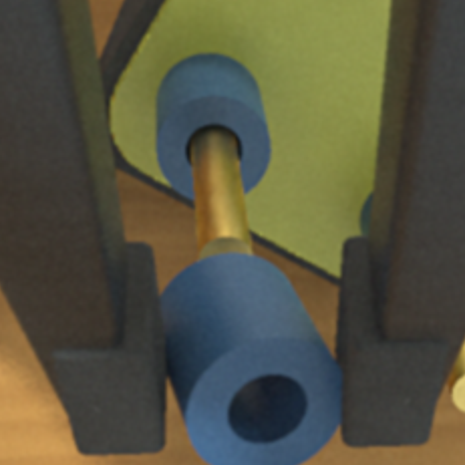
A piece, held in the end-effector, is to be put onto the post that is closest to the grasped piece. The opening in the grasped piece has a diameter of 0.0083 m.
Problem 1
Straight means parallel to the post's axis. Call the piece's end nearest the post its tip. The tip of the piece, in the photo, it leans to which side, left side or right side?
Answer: left
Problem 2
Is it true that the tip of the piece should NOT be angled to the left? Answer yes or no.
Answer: yes
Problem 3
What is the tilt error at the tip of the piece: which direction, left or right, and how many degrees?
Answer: Left, 10°
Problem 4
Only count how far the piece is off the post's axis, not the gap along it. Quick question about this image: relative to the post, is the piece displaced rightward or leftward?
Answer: It's displaced leftward.
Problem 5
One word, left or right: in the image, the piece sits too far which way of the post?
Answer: left
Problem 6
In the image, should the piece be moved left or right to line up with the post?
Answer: Right
